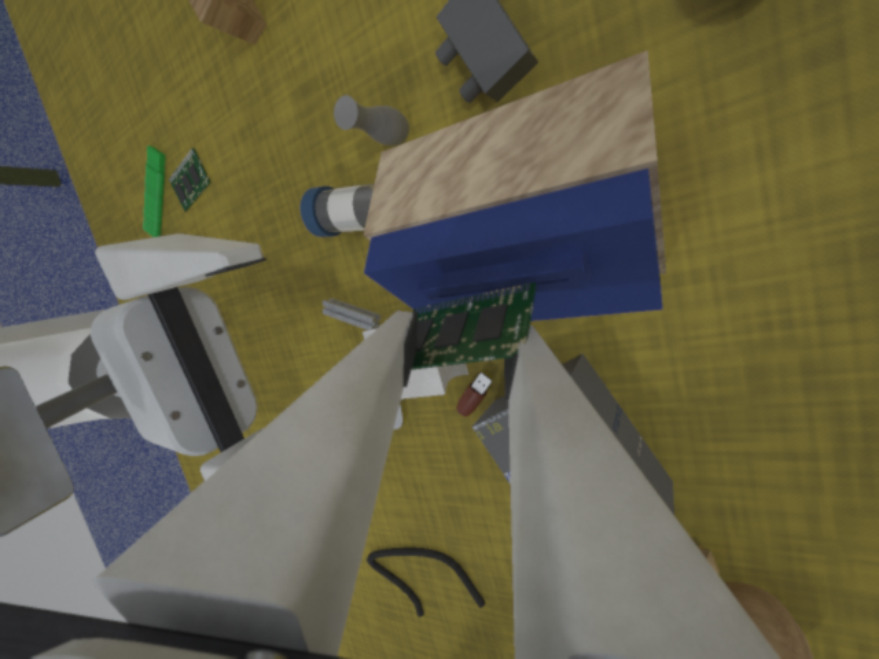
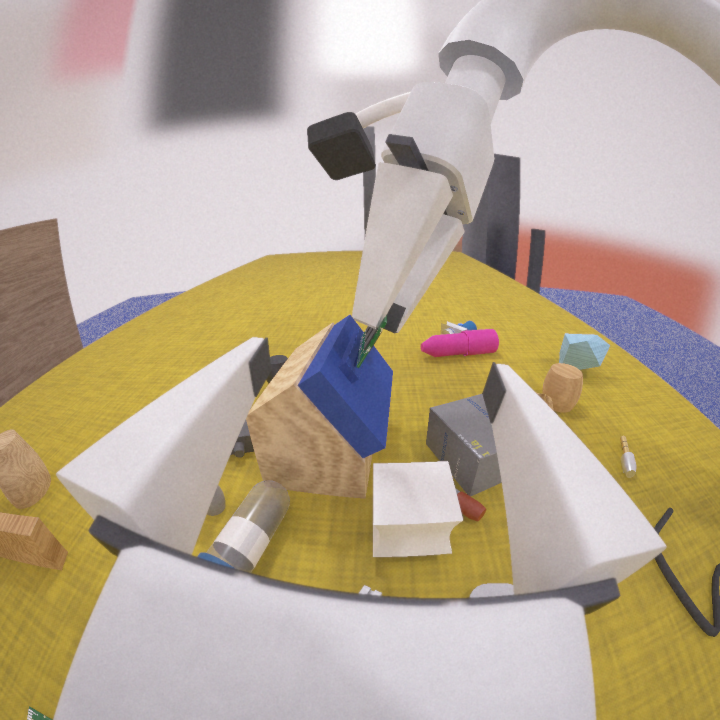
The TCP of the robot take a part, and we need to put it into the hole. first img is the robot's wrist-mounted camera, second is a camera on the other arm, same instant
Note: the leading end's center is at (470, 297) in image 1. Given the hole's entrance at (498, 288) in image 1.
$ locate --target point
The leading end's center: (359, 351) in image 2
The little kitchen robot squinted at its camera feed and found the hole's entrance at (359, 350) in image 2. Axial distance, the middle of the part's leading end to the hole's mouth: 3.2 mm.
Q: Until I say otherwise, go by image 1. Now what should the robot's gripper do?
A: Swing the part's back end 7° right and 24° to the far side, pivoting on its leading end. Twist it 3° clockwise, as seen from its back end. Shift the part 1.0 cm right and 0.3 cm to the near side. Then guide it straight in.

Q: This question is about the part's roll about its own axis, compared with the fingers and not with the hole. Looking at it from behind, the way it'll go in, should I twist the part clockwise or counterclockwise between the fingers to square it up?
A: clockwise

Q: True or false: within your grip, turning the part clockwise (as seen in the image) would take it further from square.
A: False
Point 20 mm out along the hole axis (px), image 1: (494, 342)
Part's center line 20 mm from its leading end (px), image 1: (457, 337)
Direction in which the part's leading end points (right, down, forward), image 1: [0.26, -0.69, 0.67]
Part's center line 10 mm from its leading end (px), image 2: (367, 338)
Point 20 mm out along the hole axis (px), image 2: (384, 334)
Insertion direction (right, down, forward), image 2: [-0.79, 0.49, 0.35]
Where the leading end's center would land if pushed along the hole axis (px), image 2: (355, 354)
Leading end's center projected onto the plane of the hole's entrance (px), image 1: (471, 289)
